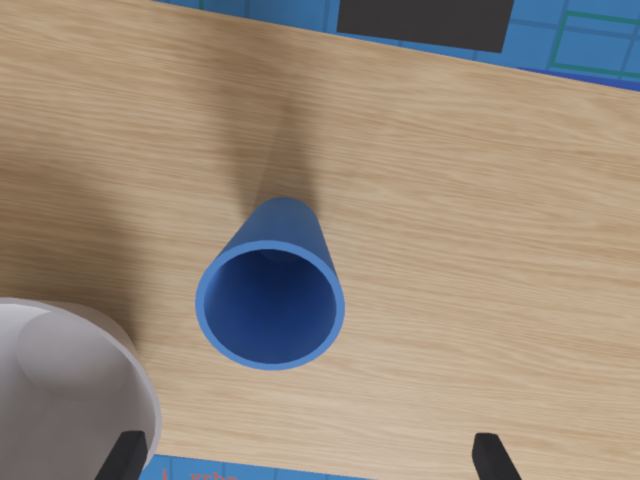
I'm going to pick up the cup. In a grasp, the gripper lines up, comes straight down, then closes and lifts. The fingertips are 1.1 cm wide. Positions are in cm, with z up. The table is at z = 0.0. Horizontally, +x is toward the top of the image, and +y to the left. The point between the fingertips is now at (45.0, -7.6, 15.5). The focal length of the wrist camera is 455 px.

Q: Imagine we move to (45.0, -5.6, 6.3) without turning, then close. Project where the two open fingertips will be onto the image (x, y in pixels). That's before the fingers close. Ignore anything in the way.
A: (172, 280) and (364, 282)

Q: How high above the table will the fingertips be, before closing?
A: 6.3 cm

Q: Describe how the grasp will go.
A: It's held firmly, and lifts cleanly.
